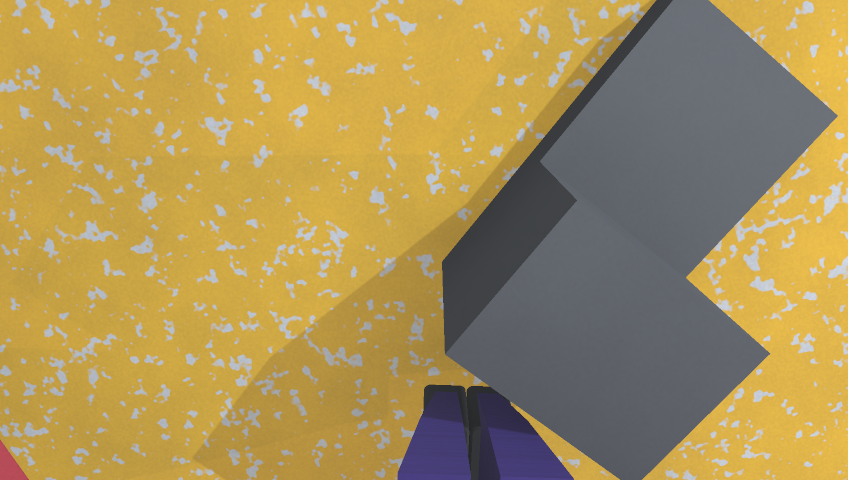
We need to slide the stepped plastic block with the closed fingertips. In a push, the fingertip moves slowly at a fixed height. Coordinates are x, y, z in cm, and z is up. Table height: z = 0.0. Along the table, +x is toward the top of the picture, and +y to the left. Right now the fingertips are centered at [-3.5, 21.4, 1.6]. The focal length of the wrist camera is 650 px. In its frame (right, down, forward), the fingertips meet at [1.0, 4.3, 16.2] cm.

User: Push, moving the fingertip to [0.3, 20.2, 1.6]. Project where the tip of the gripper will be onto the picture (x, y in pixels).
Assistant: [519, 267]

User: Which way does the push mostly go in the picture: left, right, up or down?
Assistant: up

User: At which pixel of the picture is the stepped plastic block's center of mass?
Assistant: [601, 255]

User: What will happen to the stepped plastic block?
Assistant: It slides, and turns clockwise by about 20° (seen from above).

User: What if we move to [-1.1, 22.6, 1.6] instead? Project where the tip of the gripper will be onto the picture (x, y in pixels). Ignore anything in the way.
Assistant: [416, 321]

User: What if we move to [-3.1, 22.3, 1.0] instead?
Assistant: [425, 385]
